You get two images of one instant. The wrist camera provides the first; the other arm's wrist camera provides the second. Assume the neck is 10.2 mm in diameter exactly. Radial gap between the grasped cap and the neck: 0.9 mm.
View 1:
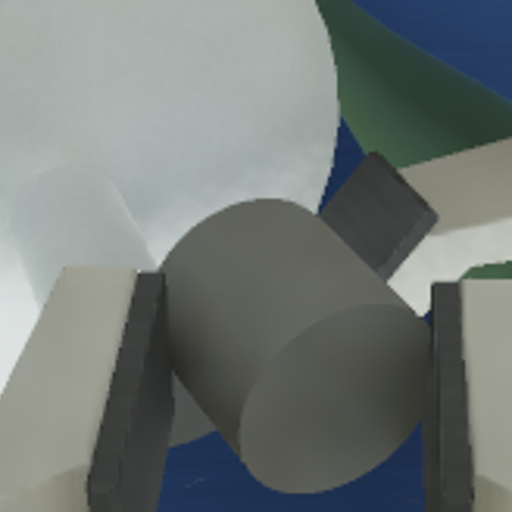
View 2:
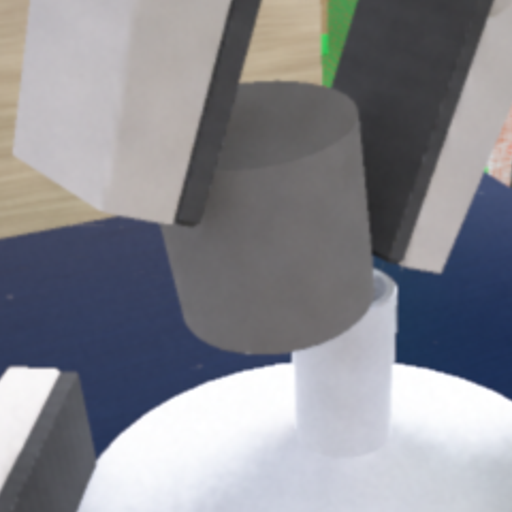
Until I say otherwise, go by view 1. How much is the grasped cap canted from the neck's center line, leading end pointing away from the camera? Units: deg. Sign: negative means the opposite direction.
-2

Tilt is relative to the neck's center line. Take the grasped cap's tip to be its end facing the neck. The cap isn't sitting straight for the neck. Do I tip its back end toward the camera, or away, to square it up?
Toward

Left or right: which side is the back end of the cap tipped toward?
Right
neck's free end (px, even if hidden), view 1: (115, 324)
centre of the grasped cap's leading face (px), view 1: (242, 289)
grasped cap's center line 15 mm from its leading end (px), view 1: (336, 395)
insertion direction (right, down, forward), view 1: [-0.41, -0.59, 0.70]
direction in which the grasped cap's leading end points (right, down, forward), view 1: [-0.53, -0.55, 0.65]
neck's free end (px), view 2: (343, 286)
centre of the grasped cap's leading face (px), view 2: (280, 300)
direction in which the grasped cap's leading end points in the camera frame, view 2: [0.06, 0.75, 0.66]
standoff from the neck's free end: 0.28 cm
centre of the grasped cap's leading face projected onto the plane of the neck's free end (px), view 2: (281, 328)
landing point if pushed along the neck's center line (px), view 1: (230, 270)

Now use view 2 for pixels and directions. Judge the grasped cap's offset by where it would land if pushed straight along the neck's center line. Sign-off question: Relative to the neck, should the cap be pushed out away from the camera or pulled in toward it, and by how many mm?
Out away from the camera, 8.3 mm
